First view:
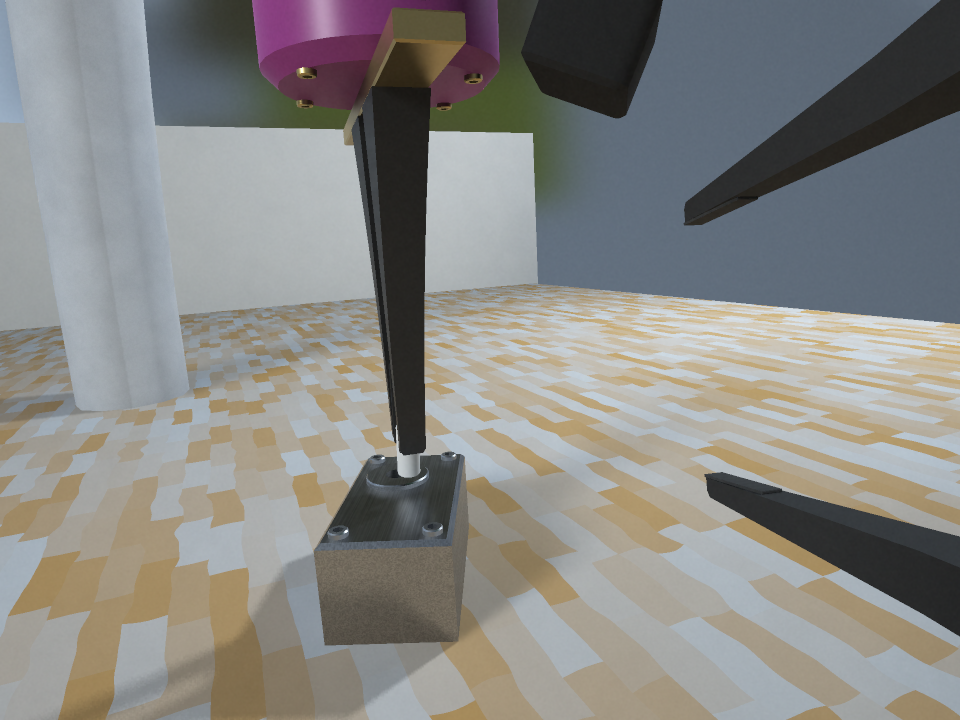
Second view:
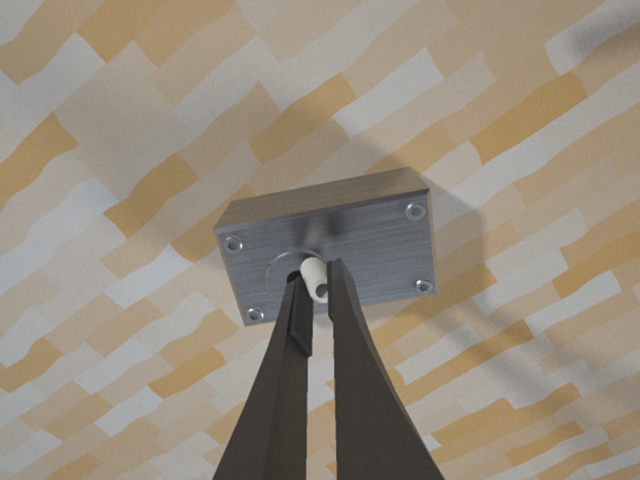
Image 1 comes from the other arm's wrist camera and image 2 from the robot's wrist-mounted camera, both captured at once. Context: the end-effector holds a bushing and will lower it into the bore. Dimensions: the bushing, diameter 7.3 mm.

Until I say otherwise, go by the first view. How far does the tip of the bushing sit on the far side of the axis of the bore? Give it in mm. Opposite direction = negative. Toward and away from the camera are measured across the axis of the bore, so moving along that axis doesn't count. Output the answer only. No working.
-6.4
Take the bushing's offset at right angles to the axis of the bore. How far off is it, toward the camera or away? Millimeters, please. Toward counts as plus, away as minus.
+6.4 mm
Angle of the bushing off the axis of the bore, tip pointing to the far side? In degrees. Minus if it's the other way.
+12.1
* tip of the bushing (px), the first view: (409, 471)
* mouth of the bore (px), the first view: (397, 473)
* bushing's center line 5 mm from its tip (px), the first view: (408, 458)
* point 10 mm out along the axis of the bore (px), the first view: (395, 445)
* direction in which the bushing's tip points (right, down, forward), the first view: [-0.01, 0.92, 0.39]
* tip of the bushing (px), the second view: (312, 268)
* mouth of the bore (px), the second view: (298, 281)
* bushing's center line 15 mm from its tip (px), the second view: (321, 288)
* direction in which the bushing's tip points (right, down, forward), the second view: [-0.19, -0.28, 0.94]
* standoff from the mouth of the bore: 2.8 mm
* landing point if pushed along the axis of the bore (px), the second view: (312, 264)
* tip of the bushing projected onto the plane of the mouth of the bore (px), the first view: (409, 479)
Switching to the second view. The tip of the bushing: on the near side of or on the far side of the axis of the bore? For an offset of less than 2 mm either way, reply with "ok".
near side
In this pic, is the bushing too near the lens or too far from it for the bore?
Too near
